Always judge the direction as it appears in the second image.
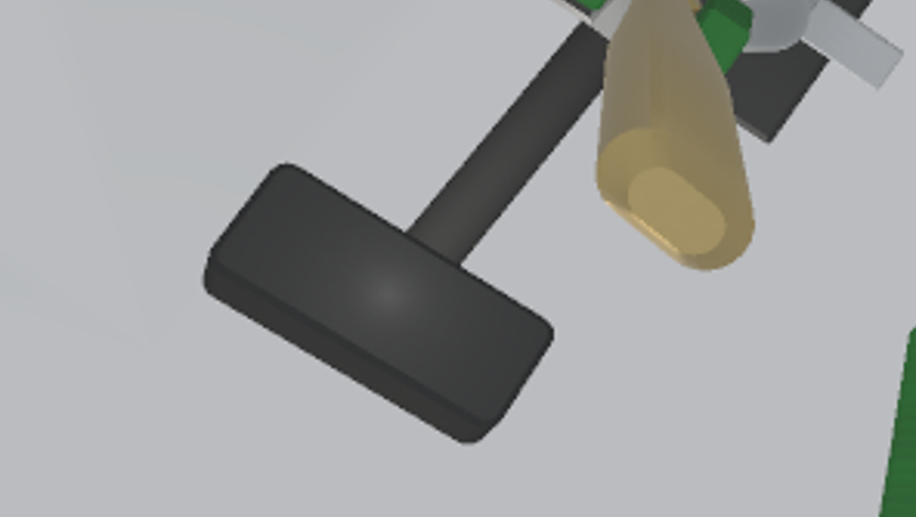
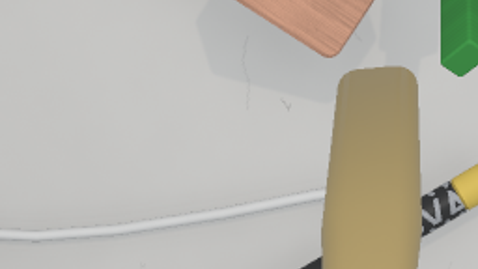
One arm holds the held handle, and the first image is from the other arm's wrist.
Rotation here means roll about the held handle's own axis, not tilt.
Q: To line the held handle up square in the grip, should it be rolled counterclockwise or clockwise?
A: clockwise

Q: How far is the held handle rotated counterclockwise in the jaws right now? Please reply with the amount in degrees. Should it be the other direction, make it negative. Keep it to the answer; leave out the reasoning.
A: +8

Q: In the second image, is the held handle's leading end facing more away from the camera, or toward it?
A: away
